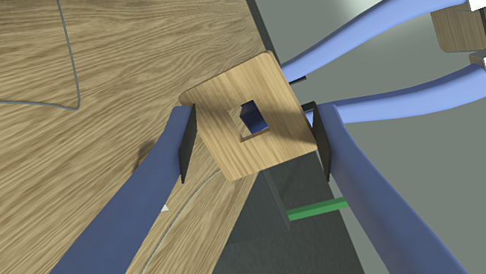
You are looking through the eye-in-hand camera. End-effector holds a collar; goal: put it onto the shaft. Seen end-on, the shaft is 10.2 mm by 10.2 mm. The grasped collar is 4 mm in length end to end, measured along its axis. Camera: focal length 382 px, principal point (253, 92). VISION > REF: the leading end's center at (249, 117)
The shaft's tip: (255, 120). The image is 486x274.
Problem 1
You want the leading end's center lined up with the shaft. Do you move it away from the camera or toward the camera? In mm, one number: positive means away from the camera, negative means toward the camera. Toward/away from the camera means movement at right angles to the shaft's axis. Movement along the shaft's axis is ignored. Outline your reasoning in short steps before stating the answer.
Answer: Leading end at (249, 117), shaft at (255, 120)
Gap along the axis ≈ 17.7 mm
Pushed straight on, it lands at (252, 104)
Its miss has a component of 14.4 px toward the camera
Scale that way ≈ 2.27 px/mm
Offset = 14.4 / 2.27 = 6.3 mm
=> 6.3
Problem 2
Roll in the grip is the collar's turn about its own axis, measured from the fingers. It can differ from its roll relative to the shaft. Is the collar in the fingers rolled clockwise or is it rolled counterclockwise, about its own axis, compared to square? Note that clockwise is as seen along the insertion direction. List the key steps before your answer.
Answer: Across its leading end, its midline runs from (223, 71) to (274, 160)
Square in the fingers, that would run from (248, 66) to (250, 163)
So it's rolled about 29° counterclockwise
=> Counterclockwise
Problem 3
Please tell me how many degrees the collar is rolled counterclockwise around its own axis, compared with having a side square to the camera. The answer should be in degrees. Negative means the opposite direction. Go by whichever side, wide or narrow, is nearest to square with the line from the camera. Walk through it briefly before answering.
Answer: Across its leading end, its midline runs from (223, 71) to (274, 160)
Square to the camera, that would run from (204, 89) to (294, 144)
So it's rolled about 32° clockwise
=> -32
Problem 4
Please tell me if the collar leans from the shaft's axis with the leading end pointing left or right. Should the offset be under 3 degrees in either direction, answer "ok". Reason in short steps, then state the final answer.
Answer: Leading end at (249, 117)
10 mm back along its center line: (242, 128)
If it were straight, that would be at (247, 125)
The difference has a component of 4.2 px left
At about 2.84 px/mm, that's 4.2 / 2.84 = 1.5 mm
Its tail end leans asin(1.5 / 10) = 9° that way, so its leading end points right
=> Right
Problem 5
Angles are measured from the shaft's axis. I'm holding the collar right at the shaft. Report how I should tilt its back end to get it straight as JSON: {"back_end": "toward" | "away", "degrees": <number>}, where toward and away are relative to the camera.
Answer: {"back_end": "toward", "degrees": 9}
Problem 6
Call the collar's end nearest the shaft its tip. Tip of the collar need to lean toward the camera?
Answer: No
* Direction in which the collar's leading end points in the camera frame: [0.23, -0.34, 0.91]
